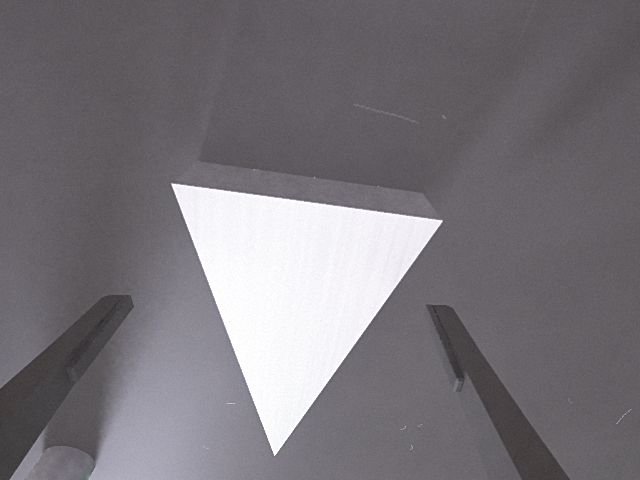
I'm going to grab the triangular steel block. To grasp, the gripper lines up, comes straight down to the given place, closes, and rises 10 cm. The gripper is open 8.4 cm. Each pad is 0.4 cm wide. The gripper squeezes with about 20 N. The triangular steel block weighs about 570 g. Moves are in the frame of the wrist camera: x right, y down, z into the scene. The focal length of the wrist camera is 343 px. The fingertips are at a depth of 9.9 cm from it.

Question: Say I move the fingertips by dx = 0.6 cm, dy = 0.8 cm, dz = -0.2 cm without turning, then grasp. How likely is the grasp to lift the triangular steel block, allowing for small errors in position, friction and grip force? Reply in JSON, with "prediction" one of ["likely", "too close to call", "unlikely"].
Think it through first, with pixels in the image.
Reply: Open fingertips: (150, 328) and (448, 337)
Their height above the table: 2.6 cm
Way in: clear.
Between the pads: nothing. They close 0.6 cm short of it.
Answer: {"prediction": "unlikely"}
